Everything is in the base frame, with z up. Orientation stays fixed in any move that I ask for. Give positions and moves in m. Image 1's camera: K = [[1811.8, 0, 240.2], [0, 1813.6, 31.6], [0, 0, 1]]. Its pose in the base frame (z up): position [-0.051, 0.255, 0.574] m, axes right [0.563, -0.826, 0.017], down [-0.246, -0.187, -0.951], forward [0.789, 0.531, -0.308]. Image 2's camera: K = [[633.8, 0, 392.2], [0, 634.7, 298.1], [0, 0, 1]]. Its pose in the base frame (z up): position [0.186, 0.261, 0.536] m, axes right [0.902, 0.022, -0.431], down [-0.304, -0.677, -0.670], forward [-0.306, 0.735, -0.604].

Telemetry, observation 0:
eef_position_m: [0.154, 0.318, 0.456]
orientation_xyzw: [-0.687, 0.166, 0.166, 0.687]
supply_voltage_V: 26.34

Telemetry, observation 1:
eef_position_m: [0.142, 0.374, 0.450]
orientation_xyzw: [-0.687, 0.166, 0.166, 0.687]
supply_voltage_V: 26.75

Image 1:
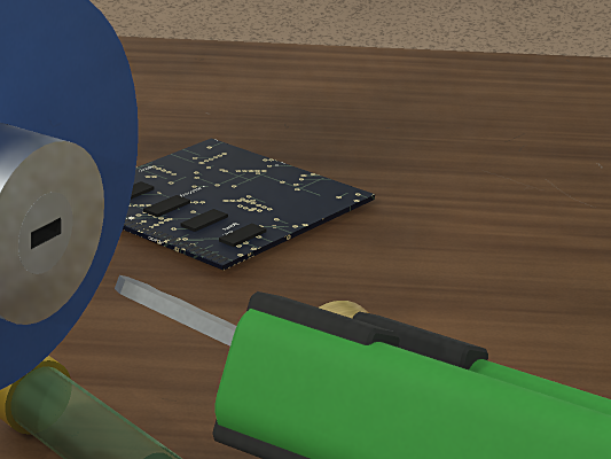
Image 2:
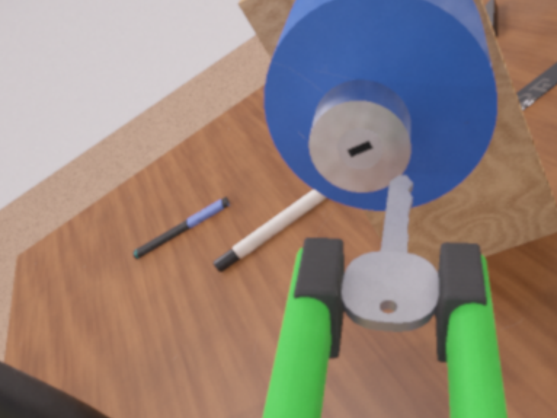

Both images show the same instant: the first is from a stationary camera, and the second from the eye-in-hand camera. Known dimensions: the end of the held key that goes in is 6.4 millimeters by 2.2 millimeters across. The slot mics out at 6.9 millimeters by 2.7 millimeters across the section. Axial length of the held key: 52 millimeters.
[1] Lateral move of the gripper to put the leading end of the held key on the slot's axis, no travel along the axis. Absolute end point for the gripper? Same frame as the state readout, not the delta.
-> [0.133, 0.374, 0.459]
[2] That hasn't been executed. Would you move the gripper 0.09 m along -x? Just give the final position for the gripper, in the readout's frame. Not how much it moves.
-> [0.052, 0.374, 0.450]
